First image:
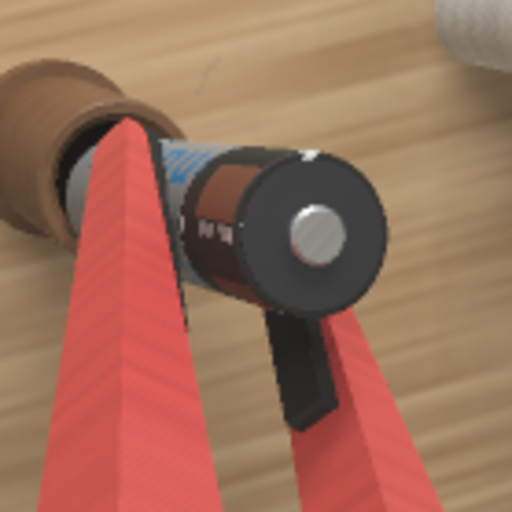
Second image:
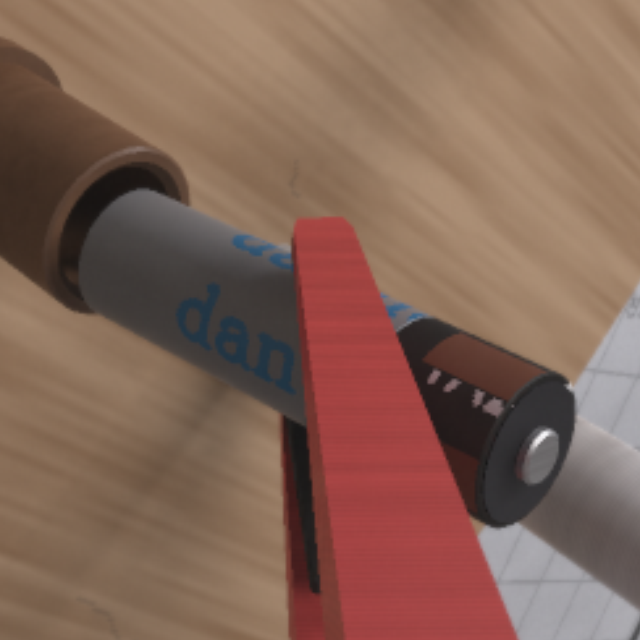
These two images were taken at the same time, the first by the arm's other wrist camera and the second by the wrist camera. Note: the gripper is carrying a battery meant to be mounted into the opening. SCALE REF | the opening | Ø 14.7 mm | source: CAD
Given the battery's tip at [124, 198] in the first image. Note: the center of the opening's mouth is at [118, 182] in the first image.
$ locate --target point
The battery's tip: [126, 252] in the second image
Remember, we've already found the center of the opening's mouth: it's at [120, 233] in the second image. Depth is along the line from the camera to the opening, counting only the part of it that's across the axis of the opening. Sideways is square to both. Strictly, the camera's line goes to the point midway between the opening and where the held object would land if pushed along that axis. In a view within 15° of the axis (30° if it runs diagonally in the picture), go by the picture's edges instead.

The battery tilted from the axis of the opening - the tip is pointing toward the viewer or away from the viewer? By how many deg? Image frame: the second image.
Toward, 1°

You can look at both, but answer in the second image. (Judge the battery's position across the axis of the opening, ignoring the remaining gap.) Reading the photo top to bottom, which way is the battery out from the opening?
Toward the bottom

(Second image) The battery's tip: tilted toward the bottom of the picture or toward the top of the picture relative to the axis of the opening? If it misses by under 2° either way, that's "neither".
Down

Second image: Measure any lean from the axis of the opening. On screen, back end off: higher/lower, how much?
Higher, 6°

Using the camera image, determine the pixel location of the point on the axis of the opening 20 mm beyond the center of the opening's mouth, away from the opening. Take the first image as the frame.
[178, 214]

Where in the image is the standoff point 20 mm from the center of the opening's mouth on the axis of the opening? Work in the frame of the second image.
[244, 317]

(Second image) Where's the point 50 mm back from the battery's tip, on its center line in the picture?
[530, 452]

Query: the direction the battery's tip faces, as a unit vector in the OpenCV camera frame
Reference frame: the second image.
[-0.65, -0.27, 0.72]

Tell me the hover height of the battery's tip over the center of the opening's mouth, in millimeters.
3 mm

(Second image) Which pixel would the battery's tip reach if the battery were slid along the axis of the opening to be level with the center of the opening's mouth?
[112, 242]

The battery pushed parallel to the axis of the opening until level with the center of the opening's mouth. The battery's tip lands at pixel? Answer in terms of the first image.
[117, 194]

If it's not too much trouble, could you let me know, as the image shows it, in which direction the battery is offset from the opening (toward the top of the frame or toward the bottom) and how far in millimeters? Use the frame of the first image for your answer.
Toward the bottom of the frame, 1 mm

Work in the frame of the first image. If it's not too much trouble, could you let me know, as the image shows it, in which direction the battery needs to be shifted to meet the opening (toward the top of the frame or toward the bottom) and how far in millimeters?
Toward the top of the frame, 1 mm
